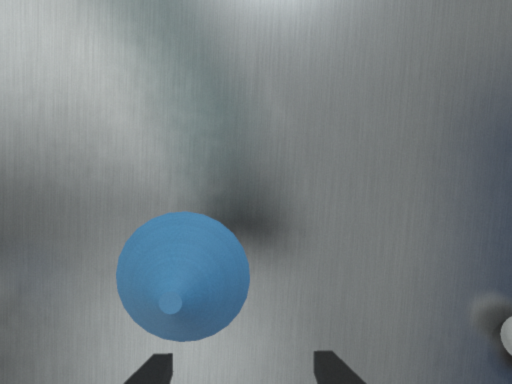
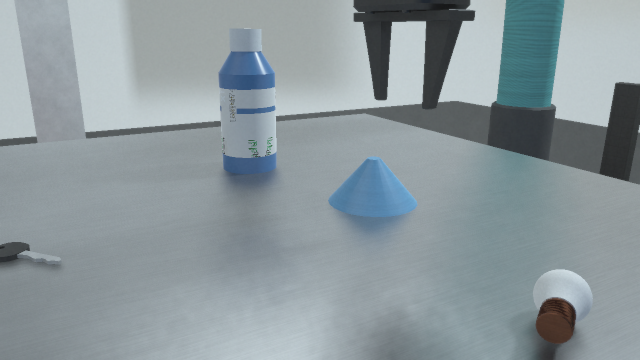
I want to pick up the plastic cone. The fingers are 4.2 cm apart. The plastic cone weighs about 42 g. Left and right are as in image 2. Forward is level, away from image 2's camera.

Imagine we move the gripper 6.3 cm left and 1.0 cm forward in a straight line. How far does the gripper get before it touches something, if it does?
All the way
